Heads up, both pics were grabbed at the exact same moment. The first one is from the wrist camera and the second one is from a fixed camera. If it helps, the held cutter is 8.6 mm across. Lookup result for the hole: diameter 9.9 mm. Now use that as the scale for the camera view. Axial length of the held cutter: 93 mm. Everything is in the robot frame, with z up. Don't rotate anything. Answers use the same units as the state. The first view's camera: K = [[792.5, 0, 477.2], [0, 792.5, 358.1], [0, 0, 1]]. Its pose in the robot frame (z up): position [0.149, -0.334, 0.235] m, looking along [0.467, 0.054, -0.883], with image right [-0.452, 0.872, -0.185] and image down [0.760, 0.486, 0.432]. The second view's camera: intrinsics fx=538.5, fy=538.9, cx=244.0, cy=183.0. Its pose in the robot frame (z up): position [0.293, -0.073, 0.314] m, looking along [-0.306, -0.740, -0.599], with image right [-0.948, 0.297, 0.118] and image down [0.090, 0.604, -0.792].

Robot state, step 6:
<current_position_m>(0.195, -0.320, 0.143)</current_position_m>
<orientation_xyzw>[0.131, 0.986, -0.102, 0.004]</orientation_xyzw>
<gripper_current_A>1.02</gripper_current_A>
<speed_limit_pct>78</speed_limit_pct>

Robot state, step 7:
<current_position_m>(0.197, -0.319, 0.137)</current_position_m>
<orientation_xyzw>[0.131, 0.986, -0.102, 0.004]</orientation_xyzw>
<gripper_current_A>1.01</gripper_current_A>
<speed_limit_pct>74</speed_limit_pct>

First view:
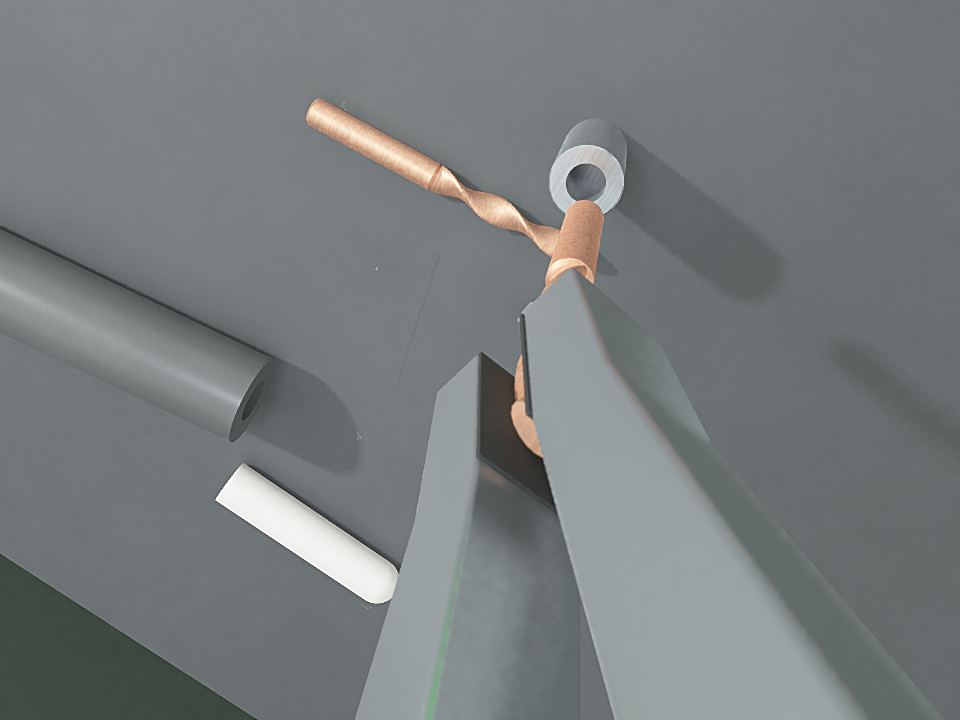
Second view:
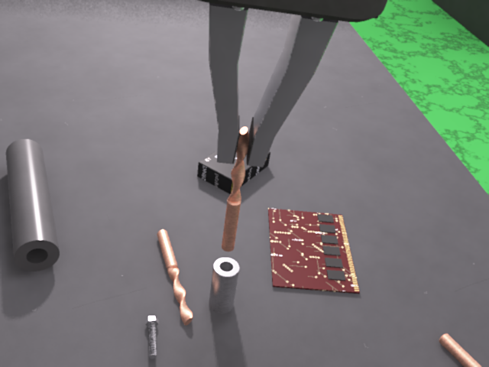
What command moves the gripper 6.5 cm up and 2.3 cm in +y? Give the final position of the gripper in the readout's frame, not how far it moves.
(0.197, -0.296, 0.202)
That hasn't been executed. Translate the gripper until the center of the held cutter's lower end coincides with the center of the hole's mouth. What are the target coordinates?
(0.195, -0.321, 0.116)
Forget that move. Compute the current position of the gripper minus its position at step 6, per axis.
(0.002, 0.001, -0.006)
